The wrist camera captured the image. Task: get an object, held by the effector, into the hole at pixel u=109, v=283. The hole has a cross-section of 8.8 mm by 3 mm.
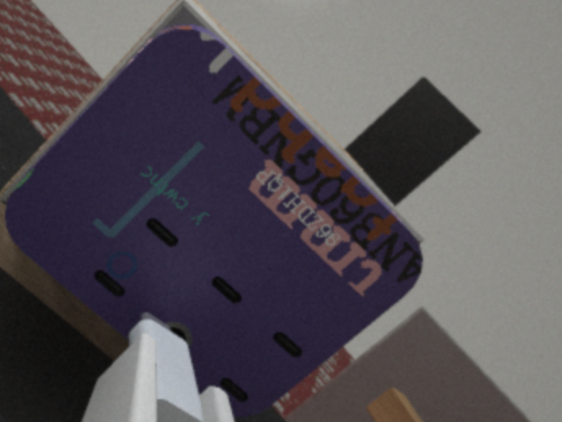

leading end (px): (155, 322)
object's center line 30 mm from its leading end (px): (169, 413)
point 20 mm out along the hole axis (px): (98, 328)
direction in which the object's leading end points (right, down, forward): [-0.11, -0.39, 0.91]
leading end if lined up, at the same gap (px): (107, 289)
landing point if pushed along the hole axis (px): (155, 316)
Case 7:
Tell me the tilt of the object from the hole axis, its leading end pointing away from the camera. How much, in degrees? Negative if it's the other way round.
-3
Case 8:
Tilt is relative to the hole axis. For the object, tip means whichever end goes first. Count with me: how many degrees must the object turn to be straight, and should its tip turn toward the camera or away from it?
3 degrees, away from the camera.
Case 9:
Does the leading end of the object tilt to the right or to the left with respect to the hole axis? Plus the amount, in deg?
left, 9°
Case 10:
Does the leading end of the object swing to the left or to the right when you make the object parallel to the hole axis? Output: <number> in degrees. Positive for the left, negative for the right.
-9
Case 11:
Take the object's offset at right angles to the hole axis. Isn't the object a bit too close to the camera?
No
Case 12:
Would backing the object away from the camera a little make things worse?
Yes
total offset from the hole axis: 0.0137 m
